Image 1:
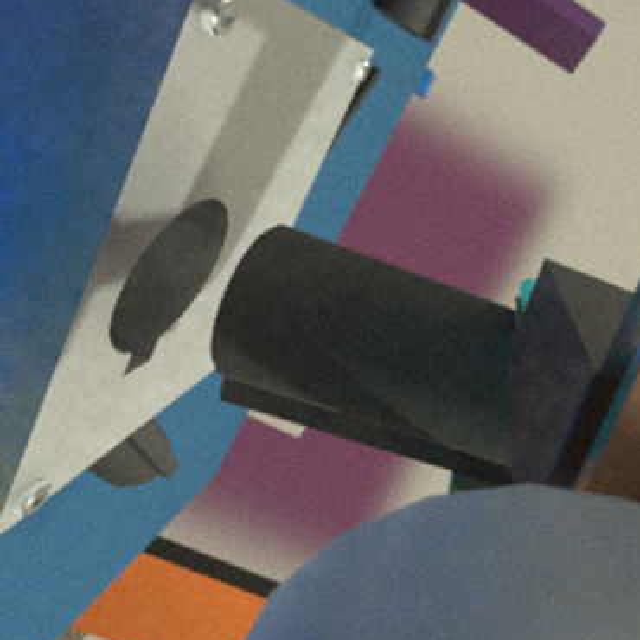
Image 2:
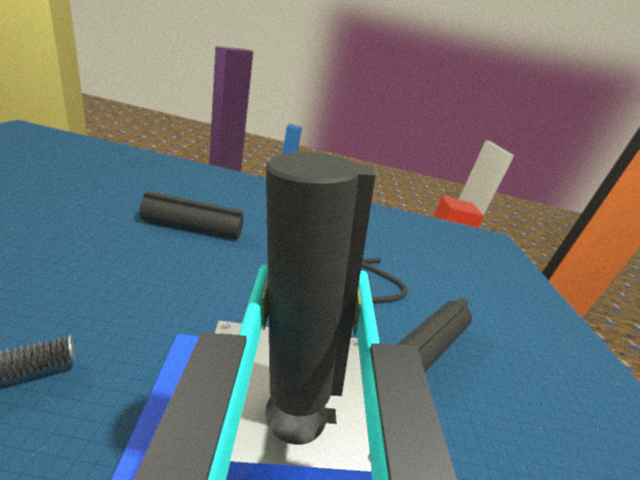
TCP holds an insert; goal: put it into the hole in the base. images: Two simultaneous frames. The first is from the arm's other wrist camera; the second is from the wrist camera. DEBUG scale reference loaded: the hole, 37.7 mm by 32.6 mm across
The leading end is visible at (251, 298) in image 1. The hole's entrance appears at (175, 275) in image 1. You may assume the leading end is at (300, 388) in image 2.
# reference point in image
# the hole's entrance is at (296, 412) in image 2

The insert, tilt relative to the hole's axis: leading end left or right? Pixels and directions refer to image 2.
Right
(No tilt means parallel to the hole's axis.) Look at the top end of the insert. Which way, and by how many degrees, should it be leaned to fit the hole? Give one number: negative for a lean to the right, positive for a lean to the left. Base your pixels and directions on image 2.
-8°
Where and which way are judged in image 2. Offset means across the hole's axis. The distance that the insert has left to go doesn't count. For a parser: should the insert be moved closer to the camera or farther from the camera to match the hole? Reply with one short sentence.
It should be moved closer to the camera.
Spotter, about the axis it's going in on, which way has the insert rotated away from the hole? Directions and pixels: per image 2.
Clockwise
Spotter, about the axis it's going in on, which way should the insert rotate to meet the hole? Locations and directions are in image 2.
Counterclockwise
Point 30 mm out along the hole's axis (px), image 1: (327, 350)
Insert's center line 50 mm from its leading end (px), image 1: (487, 378)
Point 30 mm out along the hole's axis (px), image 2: (307, 375)
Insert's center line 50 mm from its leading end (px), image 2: (304, 315)
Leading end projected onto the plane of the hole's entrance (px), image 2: (296, 402)
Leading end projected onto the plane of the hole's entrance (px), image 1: (192, 268)
